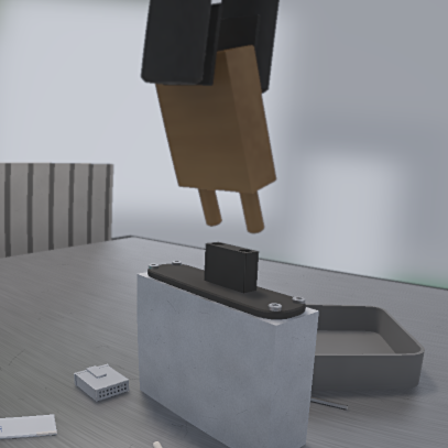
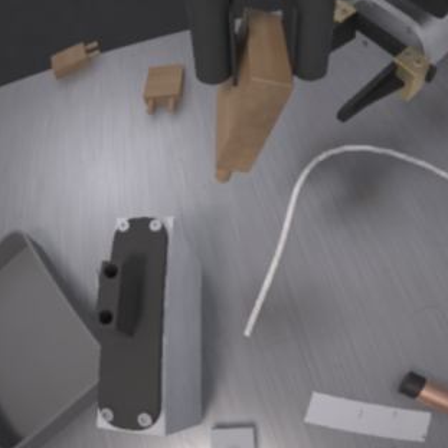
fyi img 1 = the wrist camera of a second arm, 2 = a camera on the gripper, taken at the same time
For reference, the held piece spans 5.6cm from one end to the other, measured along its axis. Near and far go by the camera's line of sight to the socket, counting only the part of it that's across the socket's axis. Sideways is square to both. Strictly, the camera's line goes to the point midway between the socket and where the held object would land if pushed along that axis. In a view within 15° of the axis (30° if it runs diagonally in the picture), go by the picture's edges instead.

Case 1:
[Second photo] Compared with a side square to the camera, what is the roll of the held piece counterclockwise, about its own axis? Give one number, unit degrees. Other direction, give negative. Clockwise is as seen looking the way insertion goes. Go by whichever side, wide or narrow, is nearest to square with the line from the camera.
18
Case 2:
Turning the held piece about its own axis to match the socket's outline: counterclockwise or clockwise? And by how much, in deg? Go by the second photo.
1° clockwise
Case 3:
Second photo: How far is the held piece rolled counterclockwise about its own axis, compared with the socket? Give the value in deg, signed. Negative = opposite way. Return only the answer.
1
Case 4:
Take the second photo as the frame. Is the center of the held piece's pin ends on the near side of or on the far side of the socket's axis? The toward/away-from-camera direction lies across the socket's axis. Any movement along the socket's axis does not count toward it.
far side
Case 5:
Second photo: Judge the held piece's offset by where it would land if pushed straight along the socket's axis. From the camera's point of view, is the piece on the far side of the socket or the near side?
The far side
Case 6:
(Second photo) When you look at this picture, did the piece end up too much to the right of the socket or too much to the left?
right
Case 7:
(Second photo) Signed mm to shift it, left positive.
66.4 mm
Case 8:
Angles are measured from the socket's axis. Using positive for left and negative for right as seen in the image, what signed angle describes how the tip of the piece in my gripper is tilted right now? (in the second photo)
17°
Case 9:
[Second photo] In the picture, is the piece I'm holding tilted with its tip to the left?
Yes
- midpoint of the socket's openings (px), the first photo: [231, 247]
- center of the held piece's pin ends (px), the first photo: [234, 227]
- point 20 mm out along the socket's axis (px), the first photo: [233, 205]
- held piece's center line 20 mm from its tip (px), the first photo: [221, 168]
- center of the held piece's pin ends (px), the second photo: [221, 156]
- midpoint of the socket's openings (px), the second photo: [108, 293]
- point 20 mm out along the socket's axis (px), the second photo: [84, 277]
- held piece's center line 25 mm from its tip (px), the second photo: [238, 113]
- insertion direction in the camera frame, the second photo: [0.05, 0.63, 0.78]
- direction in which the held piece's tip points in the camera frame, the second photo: [-0.31, 0.61, 0.73]
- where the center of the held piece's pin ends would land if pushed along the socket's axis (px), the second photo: [228, 182]
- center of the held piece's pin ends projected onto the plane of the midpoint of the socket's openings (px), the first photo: [231, 283]
